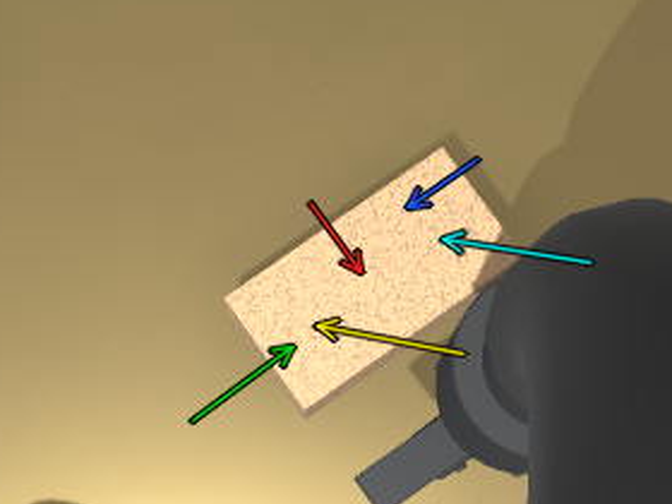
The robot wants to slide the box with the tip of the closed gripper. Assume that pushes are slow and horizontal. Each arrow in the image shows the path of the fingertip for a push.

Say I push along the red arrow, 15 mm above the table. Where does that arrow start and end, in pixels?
From [311, 203] to [361, 272]

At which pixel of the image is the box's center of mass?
[372, 286]

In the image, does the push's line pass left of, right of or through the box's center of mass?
Through it

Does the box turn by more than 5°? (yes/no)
no
